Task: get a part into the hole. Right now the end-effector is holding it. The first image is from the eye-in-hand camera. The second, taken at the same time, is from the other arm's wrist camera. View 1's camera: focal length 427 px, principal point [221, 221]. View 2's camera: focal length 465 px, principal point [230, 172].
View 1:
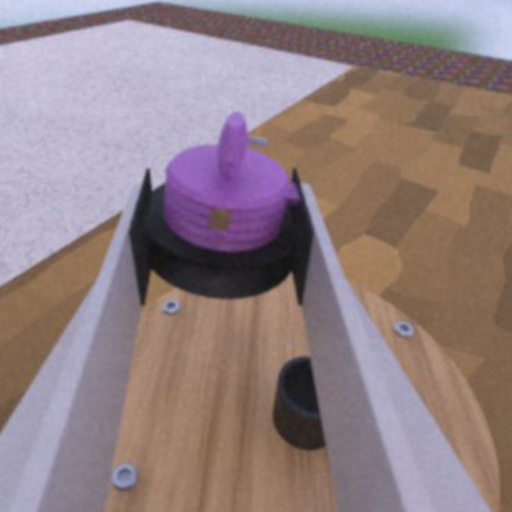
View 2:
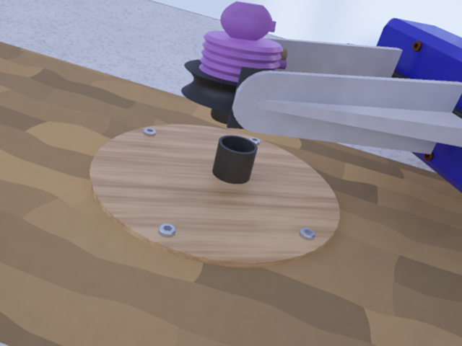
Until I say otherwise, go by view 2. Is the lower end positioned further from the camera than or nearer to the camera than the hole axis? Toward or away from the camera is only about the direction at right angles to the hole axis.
nearer
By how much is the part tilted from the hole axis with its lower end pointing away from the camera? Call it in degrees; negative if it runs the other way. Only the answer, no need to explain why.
-4.3
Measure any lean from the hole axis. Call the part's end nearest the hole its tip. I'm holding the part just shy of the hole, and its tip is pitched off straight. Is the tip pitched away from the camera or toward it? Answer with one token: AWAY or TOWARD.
TOWARD
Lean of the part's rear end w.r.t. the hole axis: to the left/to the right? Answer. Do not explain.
left
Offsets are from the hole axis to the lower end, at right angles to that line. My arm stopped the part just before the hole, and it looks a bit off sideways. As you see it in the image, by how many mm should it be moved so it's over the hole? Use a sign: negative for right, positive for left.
-5.8 mm
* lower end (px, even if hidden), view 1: [215, 268]
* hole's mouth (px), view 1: [312, 385]
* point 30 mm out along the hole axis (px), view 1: [331, 310]
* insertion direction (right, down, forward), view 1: [-0.02, 0.81, 0.59]
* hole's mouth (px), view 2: [238, 144]
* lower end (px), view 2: [230, 118]
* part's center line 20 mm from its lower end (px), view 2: [238, 68]
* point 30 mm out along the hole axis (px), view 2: [252, 85]
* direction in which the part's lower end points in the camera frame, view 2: [-0.16, 0.90, 0.41]
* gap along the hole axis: 25.3 mm
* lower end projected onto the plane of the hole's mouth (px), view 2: [218, 173]
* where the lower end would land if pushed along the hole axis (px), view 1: [214, 328]
